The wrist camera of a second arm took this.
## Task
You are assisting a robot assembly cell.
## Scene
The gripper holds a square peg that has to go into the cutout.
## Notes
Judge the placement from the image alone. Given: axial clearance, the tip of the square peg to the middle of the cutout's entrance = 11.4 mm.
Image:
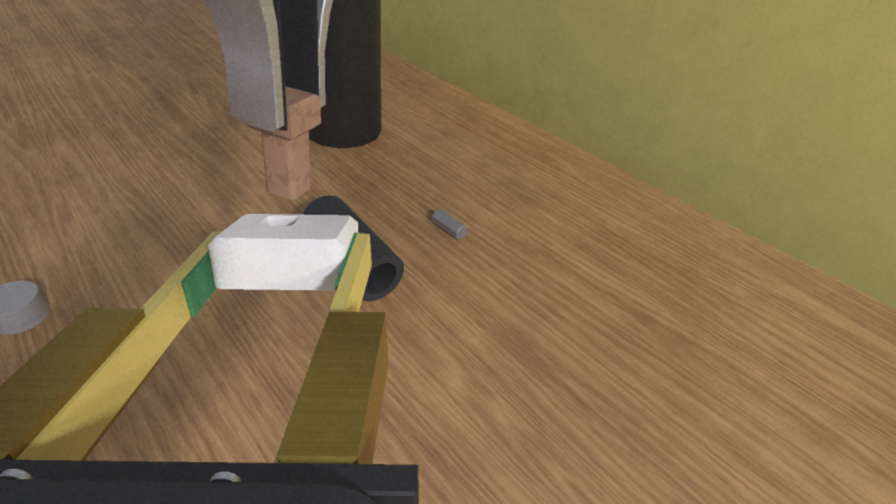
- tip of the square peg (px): [289, 189]
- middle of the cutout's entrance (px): [279, 220]
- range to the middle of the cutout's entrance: 17.9 cm
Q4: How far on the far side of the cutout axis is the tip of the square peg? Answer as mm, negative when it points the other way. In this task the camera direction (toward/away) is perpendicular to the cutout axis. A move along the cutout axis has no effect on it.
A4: -4.2
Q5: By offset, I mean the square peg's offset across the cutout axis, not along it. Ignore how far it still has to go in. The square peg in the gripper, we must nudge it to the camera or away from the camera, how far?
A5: Away from the camera, 4.2 mm.
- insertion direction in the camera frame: [-0.01, 0.93, 0.36]
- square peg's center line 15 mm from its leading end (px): [286, 146]
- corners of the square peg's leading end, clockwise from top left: [264, 191], [284, 178], [312, 187], [293, 201]
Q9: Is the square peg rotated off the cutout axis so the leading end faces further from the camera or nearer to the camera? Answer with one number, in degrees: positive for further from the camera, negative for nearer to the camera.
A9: 15
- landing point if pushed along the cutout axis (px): [292, 223]
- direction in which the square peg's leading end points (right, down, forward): [-0.12, 0.81, 0.57]
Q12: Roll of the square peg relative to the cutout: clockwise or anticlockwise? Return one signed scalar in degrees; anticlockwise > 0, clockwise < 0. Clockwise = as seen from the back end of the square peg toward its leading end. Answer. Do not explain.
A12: -20
